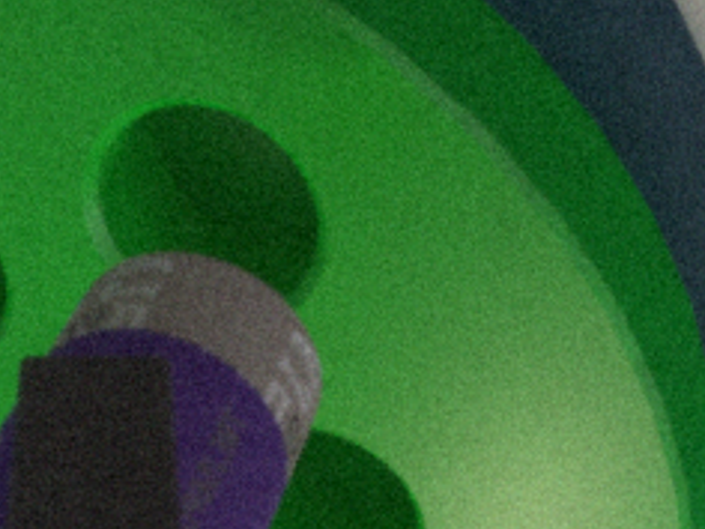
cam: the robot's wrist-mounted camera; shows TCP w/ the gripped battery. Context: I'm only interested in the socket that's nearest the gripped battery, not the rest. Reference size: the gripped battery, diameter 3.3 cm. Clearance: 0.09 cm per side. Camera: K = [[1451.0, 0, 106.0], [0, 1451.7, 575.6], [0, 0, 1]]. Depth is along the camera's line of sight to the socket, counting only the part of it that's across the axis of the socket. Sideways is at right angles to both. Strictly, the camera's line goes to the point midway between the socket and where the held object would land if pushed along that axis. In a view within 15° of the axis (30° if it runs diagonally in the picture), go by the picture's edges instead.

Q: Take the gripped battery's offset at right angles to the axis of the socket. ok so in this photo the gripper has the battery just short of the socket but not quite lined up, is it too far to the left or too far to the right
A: too far to the right

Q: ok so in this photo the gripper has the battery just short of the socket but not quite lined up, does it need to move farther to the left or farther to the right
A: farther to the left

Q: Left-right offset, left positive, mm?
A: -10.2 mm

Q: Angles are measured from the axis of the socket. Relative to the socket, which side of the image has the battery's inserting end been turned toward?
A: Left

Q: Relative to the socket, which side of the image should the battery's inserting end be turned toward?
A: Right

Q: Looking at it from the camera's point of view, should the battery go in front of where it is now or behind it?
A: behind

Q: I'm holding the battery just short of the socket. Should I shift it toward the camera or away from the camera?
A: I should shift it away from the camera.
